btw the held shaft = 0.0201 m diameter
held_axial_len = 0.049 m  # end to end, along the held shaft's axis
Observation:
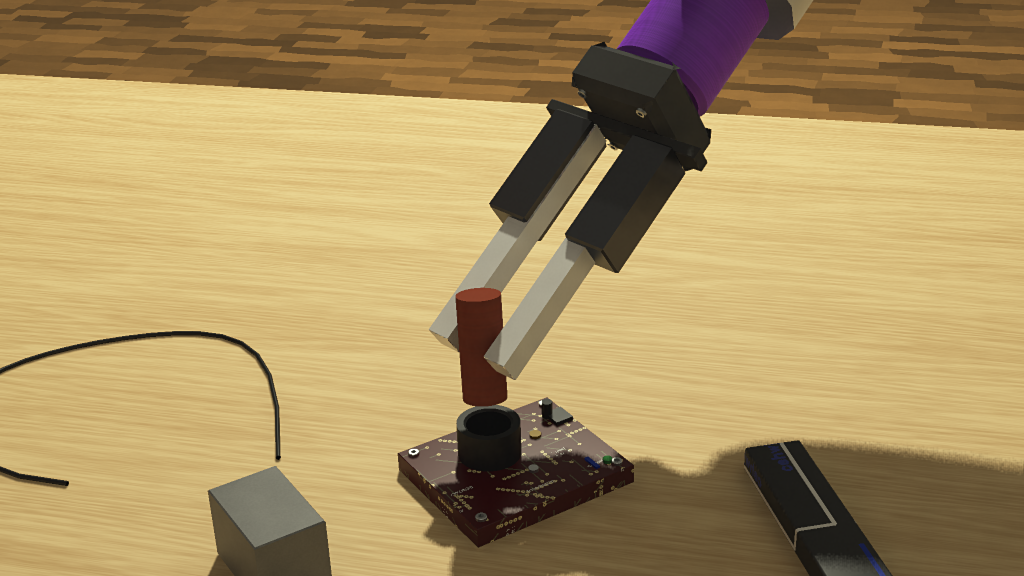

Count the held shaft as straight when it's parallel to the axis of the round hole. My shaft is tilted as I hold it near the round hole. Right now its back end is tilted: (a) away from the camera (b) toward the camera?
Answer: a
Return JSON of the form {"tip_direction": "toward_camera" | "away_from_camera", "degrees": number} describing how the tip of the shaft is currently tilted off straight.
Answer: {"tip_direction": "toward_camera", "degrees": 11}
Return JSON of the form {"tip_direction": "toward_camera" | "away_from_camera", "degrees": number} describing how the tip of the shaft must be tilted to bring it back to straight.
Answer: {"tip_direction": "away_from_camera", "degrees": 11}
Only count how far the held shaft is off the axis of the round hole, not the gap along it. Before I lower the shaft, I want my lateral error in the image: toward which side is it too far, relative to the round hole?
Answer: The left.
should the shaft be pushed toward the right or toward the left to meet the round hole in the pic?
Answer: toward the right
